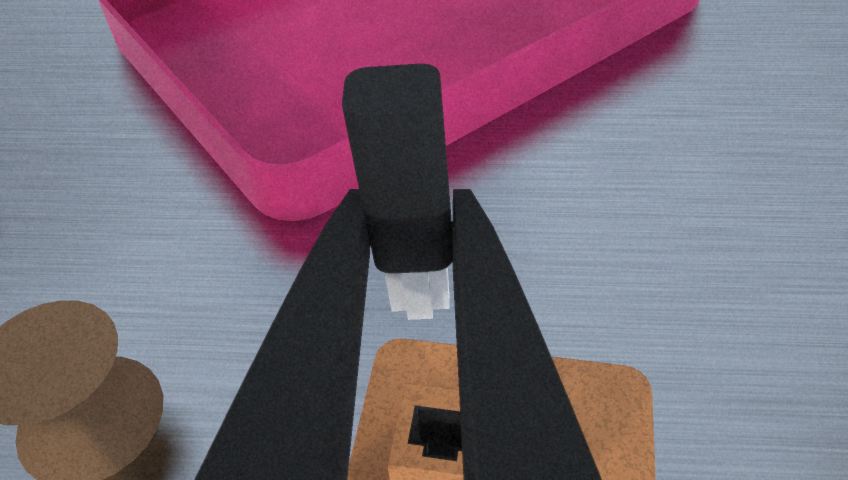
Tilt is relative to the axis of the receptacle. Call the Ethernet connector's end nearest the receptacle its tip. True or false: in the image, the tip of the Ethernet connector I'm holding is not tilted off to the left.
True

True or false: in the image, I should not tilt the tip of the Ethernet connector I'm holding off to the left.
False

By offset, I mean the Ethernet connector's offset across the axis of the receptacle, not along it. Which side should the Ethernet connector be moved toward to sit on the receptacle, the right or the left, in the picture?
right

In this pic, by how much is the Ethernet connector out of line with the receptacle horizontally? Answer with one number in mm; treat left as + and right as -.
+3 mm

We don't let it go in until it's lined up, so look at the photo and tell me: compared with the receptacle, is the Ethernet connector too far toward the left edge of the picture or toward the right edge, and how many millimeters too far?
Toward the left edge, 3 mm

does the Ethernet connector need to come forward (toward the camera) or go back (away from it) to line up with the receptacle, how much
forward, 20 mm

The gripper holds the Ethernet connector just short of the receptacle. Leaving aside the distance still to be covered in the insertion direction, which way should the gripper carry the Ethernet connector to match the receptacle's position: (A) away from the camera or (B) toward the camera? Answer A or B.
B

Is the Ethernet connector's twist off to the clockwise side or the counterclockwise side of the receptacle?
counterclockwise

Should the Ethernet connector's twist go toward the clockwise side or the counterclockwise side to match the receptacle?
clockwise
